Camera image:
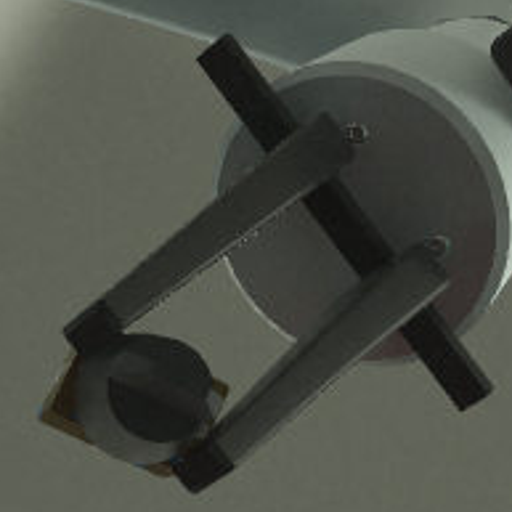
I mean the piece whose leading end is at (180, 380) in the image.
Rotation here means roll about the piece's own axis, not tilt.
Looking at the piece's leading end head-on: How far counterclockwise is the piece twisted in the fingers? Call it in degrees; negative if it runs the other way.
26
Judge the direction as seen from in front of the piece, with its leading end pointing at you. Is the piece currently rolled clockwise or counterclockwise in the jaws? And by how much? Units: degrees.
Counterclockwise, 26°
